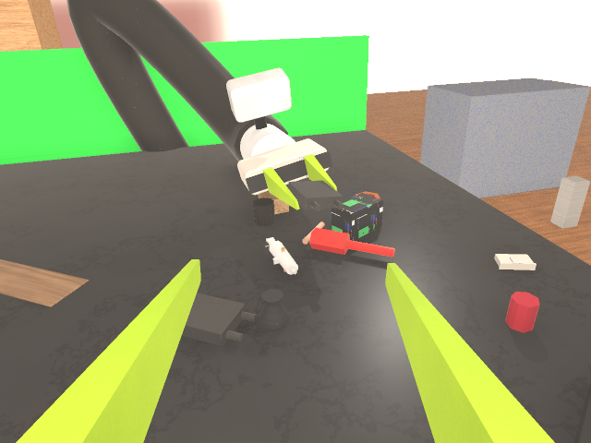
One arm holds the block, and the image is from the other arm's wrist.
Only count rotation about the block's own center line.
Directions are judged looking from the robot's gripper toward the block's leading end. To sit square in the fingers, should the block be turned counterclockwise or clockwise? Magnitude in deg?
clockwise, 18°
